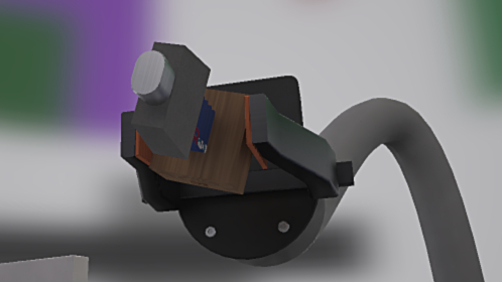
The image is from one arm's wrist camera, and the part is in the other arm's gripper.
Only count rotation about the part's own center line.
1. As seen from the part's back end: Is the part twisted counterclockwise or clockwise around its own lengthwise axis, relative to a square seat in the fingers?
Counterclockwise
